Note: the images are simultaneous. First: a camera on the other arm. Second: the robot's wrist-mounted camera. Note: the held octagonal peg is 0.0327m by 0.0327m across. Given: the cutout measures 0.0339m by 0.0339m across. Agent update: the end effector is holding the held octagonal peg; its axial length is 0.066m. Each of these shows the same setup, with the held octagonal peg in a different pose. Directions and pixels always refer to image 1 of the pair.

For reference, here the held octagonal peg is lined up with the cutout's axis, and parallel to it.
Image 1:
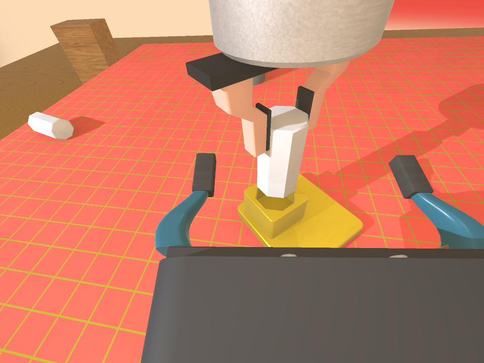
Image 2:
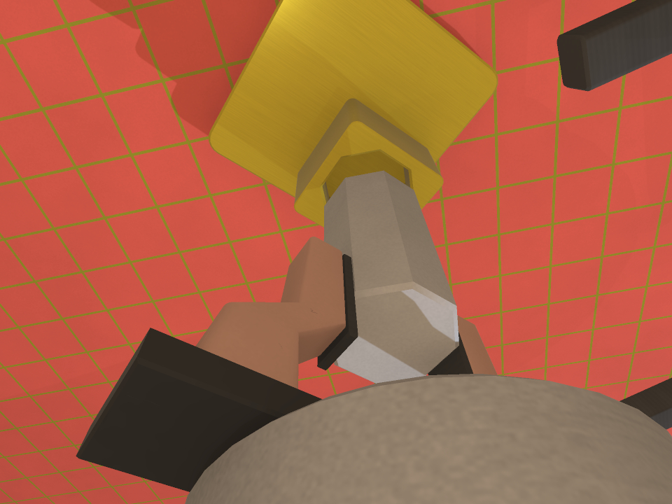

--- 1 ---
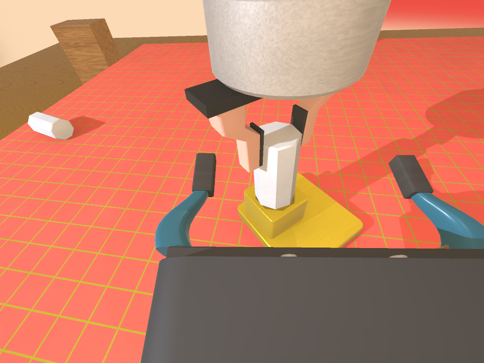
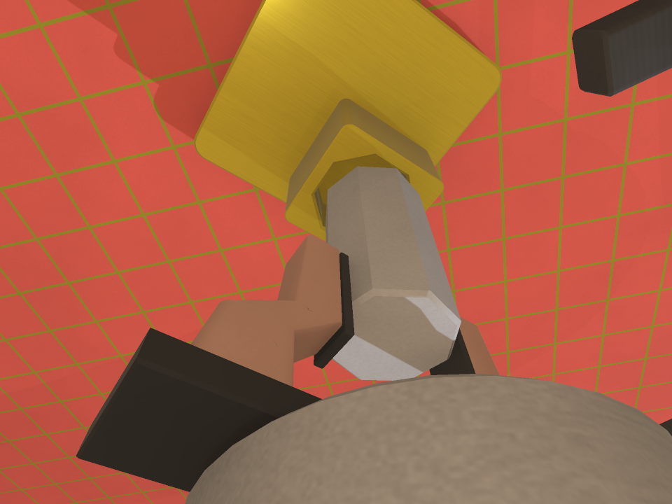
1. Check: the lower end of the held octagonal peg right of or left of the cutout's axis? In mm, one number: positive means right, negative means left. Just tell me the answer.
-0.9
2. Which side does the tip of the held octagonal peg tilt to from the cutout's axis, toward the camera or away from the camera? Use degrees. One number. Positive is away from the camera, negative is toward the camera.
-1
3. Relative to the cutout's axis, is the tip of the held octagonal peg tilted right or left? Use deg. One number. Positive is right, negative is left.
2
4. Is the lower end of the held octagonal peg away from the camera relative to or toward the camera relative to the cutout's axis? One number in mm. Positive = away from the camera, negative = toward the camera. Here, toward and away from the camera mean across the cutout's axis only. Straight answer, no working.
-2.7
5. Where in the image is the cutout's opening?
(275, 194)
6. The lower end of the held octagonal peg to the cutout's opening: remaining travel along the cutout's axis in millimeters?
2.6 mm

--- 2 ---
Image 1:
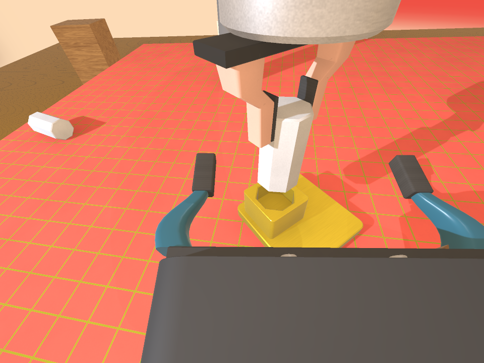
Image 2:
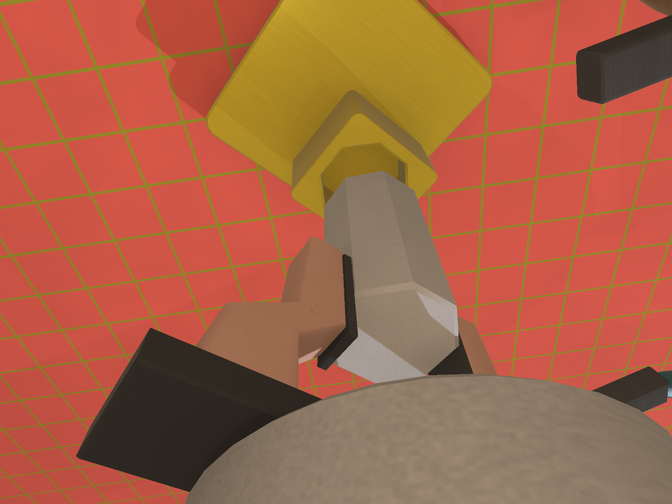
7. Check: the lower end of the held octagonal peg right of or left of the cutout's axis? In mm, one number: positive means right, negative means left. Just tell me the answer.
-0.2
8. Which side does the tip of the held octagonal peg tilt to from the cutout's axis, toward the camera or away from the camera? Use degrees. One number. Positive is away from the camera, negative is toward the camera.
-2
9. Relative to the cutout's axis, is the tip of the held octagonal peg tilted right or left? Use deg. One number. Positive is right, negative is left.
-2
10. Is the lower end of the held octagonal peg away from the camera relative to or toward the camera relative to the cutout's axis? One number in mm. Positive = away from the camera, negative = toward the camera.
-0.3
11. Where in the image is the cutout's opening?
(275, 194)
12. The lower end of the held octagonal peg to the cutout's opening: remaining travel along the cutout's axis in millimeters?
21.2 mm

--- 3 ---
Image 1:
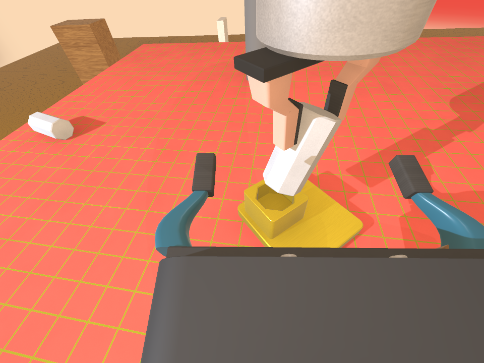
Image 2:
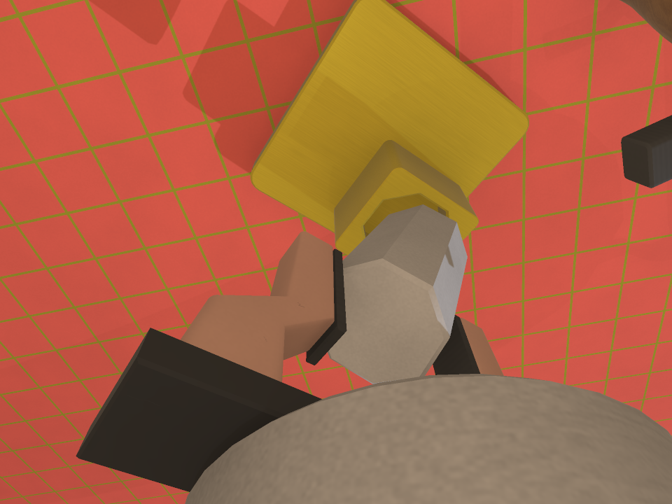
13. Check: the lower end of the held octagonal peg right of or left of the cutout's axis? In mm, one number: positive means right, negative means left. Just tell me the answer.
3.7
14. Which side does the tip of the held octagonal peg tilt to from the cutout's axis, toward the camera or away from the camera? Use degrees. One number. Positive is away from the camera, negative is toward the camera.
-18
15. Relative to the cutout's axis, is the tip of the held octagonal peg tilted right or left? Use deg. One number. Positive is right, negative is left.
-18
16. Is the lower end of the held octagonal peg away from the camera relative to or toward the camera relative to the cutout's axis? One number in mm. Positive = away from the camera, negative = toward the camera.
-2.7
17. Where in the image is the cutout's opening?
(275, 194)
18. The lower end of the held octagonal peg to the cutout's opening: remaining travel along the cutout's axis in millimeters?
17.9 mm
